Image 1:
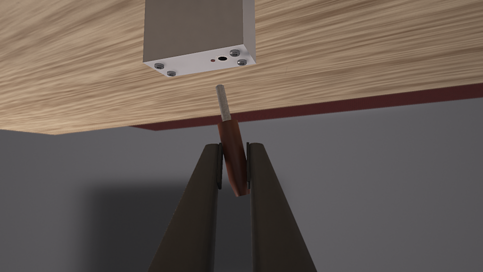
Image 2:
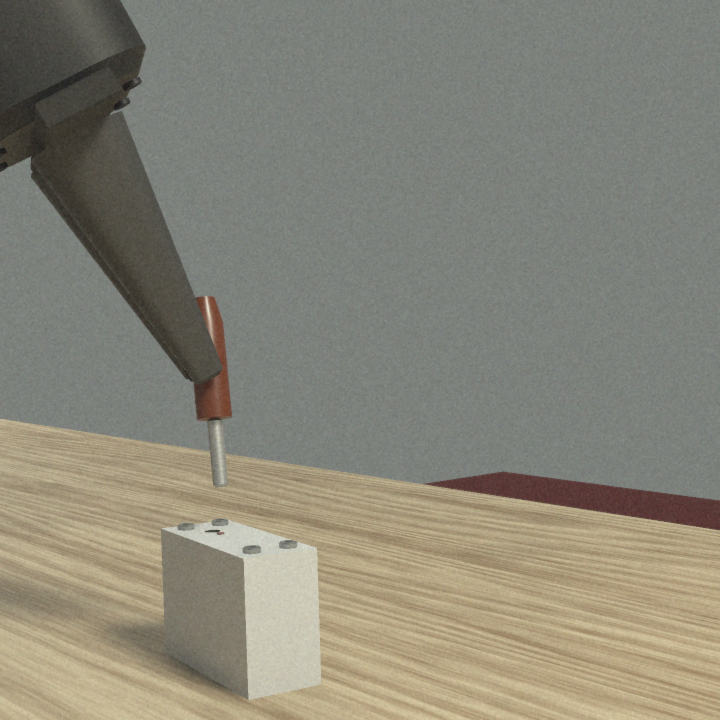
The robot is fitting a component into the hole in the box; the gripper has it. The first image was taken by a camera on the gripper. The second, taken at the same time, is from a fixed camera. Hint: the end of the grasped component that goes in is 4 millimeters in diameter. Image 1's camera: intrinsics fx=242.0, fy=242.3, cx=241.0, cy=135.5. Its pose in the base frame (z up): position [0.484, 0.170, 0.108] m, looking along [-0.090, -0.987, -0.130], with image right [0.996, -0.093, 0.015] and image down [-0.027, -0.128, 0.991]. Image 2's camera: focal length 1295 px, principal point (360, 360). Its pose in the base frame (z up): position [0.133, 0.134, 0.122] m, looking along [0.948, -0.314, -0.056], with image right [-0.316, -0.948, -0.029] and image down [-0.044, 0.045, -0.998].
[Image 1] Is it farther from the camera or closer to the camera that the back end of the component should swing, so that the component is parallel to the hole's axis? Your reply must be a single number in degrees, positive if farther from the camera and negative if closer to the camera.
3
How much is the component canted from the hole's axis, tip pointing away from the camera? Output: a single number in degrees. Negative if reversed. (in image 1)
3
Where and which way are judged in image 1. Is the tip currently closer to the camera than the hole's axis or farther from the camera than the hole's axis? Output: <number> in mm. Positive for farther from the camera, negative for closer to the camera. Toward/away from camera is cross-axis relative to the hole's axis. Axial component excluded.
2.6
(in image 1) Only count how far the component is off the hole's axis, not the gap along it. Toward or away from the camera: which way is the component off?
Away from the camera
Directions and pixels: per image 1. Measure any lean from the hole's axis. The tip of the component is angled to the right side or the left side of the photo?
It is angled to the left side.
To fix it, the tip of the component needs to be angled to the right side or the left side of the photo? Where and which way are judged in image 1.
It needs to be angled to the right side.
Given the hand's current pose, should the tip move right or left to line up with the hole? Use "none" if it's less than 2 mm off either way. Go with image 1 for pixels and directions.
none
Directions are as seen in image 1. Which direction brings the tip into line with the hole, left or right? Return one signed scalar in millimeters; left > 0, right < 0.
-1.5
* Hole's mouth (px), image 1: (222, 58)
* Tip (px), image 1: (219, 85)
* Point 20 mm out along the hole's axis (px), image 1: (222, 101)
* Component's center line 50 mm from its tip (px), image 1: (243, 194)
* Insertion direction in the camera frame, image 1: [-0.01, -0.99, 0.13]
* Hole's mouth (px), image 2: (212, 531)
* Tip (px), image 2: (220, 486)
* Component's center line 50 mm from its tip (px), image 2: (203, 299)
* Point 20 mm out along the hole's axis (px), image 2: (209, 455)
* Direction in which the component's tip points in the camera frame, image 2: [0.11, 0.99, -0.13]
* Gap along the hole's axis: 11.9 mm
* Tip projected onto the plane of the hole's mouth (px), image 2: (222, 531)
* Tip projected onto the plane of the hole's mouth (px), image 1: (219, 60)
